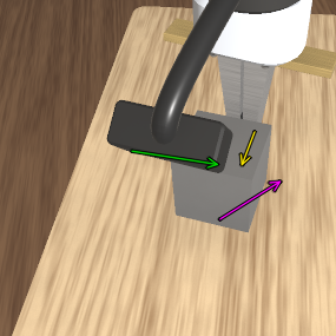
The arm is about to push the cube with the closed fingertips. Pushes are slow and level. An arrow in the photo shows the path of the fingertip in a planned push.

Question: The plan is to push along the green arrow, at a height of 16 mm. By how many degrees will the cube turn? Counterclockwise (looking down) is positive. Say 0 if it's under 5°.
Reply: -19

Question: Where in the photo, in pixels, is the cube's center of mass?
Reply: (222, 171)
